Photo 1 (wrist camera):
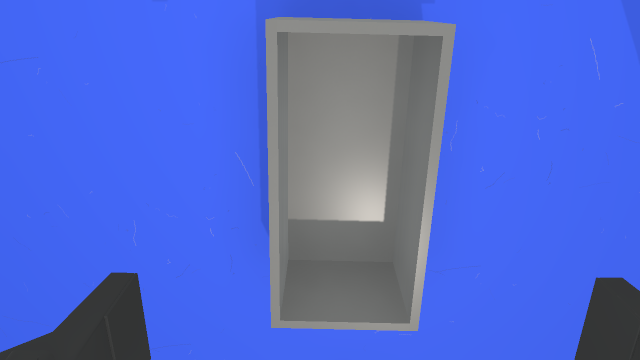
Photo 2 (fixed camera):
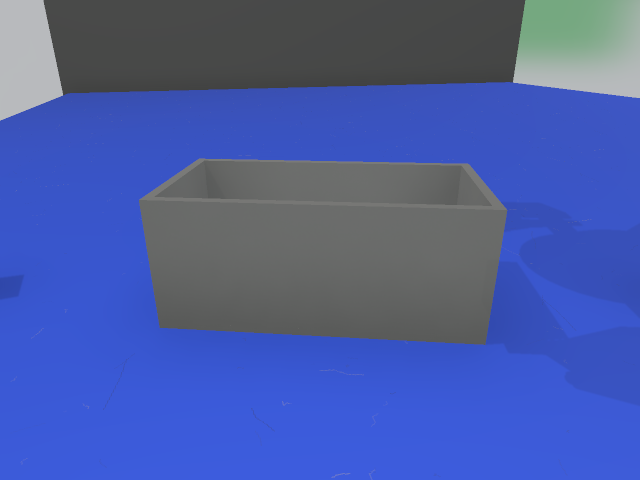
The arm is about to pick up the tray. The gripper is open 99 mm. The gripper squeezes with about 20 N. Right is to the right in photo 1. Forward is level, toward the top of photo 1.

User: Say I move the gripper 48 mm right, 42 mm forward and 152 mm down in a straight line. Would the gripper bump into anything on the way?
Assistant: Yes
